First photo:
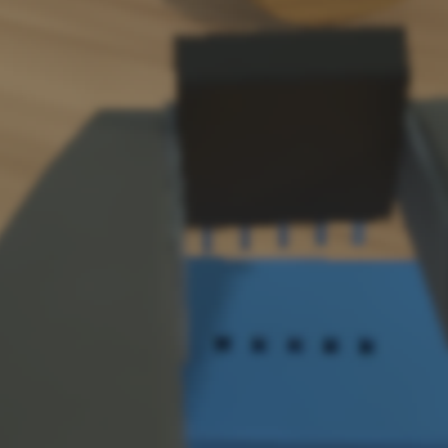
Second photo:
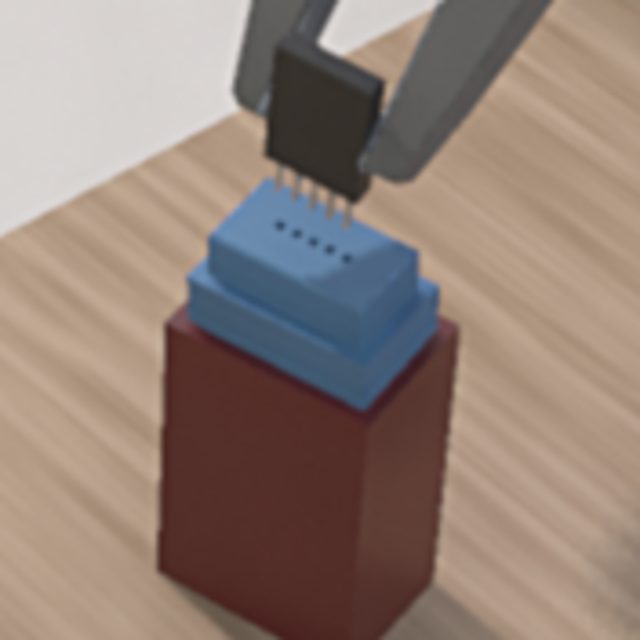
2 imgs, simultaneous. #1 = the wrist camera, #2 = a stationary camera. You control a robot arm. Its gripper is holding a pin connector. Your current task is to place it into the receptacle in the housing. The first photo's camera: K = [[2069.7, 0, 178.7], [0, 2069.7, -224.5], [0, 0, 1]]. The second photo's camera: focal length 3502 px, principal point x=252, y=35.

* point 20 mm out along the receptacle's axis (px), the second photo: x=315, y=126
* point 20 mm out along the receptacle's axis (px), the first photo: x=332, y=221
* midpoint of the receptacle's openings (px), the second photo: x=313, y=241
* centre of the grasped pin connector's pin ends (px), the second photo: x=312, y=207
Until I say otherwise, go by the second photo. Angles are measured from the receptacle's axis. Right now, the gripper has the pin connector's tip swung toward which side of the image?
Left
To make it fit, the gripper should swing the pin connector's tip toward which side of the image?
Right
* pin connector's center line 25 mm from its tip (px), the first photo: x=290, y=60
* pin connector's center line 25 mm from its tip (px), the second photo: x=330, y=66
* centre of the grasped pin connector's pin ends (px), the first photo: x=282, y=243
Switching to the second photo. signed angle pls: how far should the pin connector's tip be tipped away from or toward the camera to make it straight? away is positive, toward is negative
-3°
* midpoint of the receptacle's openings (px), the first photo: x=295, y=344
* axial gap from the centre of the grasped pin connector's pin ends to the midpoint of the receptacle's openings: 1.0 cm
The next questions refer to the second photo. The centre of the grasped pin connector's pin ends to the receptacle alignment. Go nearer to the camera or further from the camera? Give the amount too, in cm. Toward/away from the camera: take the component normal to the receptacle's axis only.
further, 0.4 cm
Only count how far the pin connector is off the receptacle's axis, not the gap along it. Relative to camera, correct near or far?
Far
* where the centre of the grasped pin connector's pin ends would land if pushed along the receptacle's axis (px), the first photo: x=267, y=301
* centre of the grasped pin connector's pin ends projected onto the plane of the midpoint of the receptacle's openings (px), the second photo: x=311, y=262
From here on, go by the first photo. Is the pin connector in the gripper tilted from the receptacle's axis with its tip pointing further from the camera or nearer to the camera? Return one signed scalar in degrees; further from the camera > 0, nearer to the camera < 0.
2
